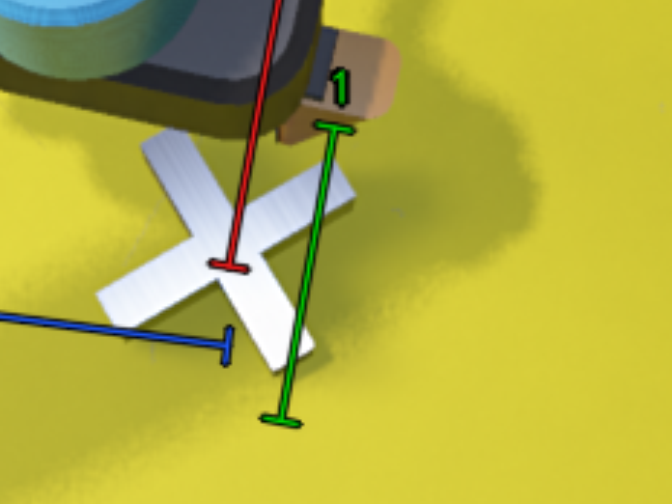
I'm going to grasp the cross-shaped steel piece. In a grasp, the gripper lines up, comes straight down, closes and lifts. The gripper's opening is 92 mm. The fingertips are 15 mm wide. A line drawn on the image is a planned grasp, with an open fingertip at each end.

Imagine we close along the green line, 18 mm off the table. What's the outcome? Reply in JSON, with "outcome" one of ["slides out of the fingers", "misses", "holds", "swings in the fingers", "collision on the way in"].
{"outcome": "holds"}
